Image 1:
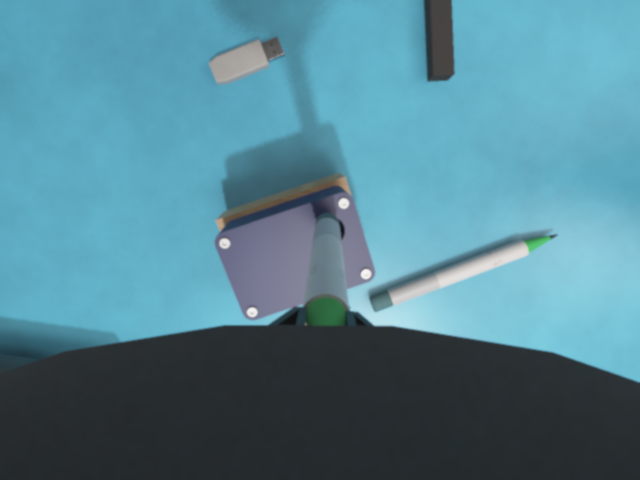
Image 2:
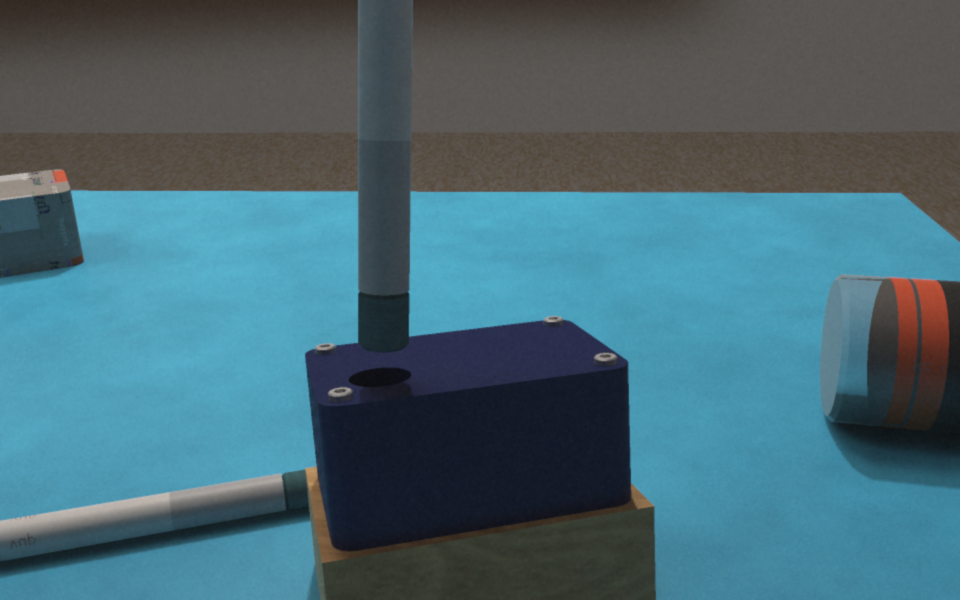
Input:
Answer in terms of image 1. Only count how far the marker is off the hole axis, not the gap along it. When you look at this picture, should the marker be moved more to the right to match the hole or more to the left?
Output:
right
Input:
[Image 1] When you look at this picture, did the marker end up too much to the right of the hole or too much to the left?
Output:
left
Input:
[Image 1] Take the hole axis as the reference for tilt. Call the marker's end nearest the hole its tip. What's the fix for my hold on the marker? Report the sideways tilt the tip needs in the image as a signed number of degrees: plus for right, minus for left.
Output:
-5°
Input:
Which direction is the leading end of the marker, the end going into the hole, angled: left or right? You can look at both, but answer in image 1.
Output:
right
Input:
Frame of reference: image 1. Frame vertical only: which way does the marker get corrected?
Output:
Toward the bottom
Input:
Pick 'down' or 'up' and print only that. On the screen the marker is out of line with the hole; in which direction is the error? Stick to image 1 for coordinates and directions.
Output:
up
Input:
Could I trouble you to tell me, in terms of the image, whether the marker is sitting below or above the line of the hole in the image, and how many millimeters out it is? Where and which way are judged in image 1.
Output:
Above, 5.5 mm
